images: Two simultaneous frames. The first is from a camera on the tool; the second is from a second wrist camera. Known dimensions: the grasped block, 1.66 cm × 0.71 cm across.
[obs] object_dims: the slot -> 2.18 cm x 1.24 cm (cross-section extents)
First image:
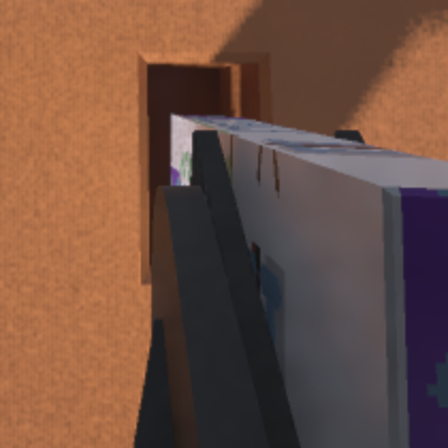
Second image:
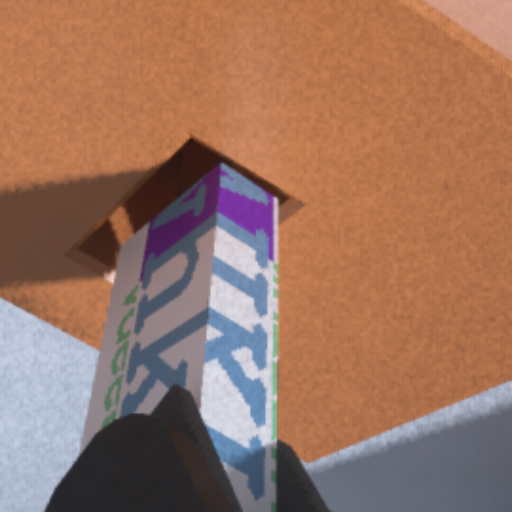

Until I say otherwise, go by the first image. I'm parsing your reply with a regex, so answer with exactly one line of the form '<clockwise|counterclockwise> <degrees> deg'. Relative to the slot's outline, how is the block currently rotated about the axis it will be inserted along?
clockwise 2 deg
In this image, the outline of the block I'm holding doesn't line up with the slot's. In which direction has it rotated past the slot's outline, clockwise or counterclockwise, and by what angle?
Clockwise, 2°.
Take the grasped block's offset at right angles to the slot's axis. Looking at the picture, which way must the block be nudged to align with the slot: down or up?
Up
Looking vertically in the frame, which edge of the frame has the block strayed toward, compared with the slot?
The bottom edge
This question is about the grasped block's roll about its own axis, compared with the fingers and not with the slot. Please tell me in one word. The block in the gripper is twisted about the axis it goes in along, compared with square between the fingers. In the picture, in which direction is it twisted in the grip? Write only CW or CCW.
CW
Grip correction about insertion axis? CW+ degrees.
-2°
